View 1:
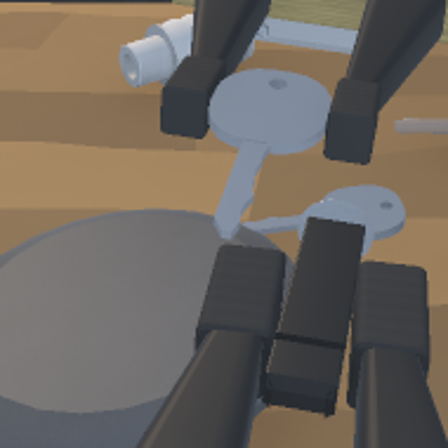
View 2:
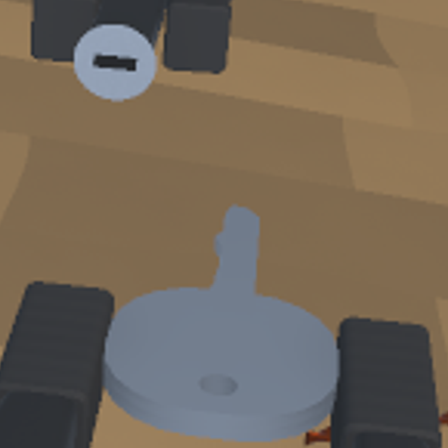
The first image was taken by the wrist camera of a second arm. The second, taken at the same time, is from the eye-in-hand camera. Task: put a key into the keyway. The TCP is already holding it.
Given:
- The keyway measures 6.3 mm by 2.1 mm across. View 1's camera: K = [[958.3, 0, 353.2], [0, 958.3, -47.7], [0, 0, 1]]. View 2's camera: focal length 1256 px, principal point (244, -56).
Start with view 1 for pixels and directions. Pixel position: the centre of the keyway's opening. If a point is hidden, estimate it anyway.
(335, 232)

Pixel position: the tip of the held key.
(226, 235)

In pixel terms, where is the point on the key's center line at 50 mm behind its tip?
(281, 77)

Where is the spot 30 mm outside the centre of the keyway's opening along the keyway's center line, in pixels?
(356, 135)

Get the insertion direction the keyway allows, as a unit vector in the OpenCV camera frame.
[-0.12, 0.33, -0.94]

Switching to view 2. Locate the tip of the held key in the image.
(238, 212)

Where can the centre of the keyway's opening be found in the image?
(115, 62)

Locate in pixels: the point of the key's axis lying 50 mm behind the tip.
(214, 421)

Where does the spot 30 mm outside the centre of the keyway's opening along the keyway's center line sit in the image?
(78, 164)

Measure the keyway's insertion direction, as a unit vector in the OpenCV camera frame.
[0.05, -0.33, 0.94]

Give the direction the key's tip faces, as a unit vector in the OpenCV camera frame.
[0.04, -0.21, 0.98]

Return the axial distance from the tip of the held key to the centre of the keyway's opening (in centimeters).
1.36 cm

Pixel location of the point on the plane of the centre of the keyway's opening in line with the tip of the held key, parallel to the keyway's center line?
(243, 164)

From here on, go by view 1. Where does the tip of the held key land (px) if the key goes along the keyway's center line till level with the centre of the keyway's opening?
(206, 285)

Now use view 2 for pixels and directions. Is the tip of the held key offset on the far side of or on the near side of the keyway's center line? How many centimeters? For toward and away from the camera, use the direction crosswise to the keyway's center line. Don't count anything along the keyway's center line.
far side, 1.19 cm

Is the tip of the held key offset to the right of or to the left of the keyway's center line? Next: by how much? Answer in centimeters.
right, 2.17 cm

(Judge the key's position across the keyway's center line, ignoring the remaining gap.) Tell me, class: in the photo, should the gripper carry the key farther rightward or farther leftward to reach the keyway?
It should carry it farther leftward.

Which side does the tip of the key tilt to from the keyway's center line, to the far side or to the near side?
far side

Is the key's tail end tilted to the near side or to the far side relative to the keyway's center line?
near side
